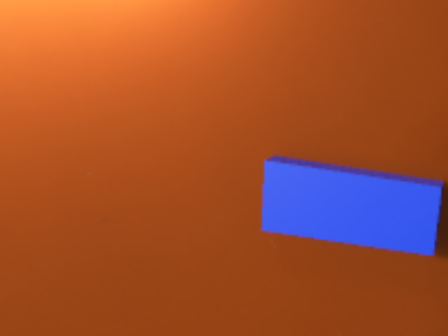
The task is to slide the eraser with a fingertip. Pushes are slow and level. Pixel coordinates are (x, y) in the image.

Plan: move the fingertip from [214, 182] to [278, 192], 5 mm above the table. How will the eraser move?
It slides along with almost no turn.
